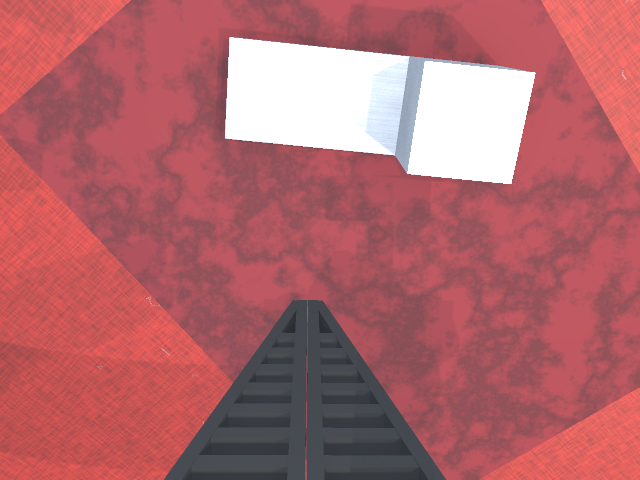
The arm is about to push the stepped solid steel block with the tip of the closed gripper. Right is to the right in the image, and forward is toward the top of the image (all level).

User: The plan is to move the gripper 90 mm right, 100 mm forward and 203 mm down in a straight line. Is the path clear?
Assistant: No
